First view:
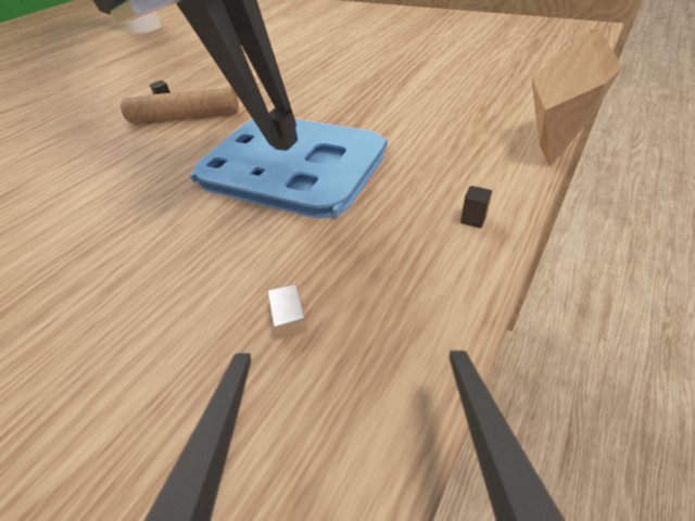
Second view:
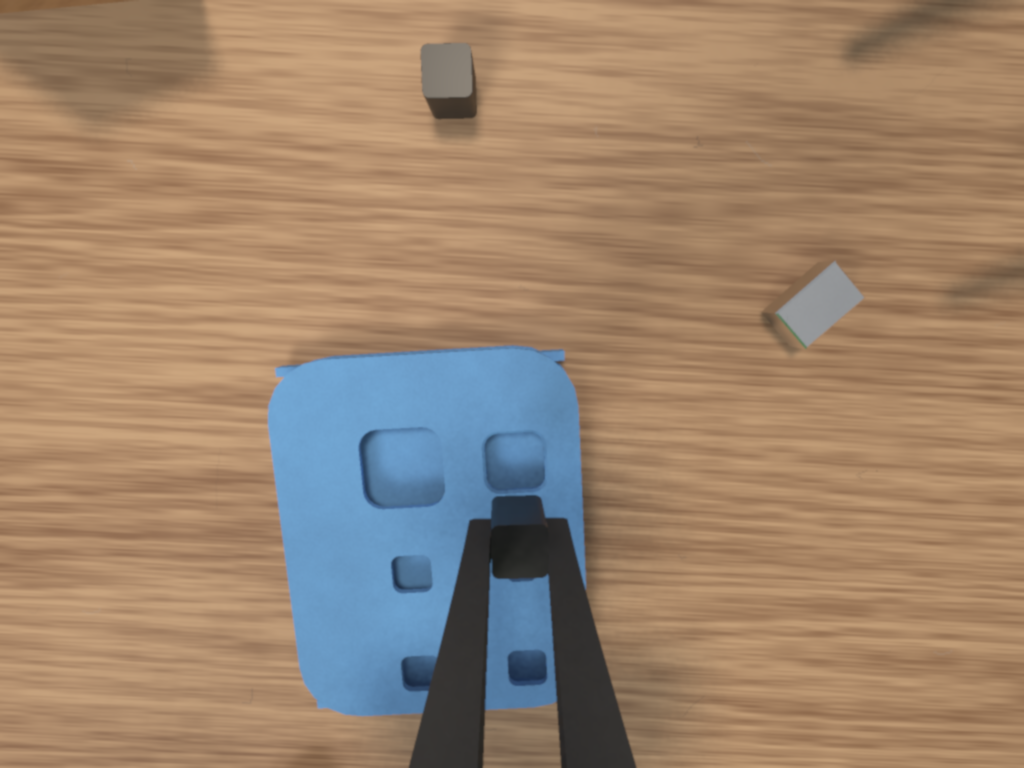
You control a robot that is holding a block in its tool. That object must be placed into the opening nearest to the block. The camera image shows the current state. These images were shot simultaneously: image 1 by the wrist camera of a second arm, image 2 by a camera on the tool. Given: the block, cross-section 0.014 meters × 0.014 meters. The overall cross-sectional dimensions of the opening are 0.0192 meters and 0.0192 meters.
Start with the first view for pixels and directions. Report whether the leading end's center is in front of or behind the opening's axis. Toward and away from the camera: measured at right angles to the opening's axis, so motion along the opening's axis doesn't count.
Behind

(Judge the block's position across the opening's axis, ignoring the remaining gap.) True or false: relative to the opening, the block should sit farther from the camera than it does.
False

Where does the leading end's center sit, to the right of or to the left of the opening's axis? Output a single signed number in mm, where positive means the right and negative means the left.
-6.6

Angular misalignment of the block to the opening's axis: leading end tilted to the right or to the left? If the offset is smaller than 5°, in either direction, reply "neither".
neither

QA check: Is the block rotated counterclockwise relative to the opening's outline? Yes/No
No

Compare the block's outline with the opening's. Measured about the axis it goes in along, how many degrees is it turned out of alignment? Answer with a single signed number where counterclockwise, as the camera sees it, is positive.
-2 degrees
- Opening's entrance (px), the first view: (301, 180)
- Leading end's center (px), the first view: (284, 143)
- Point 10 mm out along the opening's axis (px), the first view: (299, 168)
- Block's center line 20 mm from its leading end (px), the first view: (278, 114)
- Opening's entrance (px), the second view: (514, 462)
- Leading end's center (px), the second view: (517, 519)
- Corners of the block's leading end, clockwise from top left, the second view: (491, 495), (542, 494), (542, 542), (492, 543)
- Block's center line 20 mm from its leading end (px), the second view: (519, 551)
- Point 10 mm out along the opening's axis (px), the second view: (515, 471)
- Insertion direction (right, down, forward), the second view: [0.00, -0.16, 0.99]
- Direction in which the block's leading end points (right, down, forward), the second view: [-0.03, -0.16, 0.99]
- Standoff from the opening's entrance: 27.7 mm
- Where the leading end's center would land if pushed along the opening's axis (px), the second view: (516, 486)
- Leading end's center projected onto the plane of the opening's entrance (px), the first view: (291, 178)
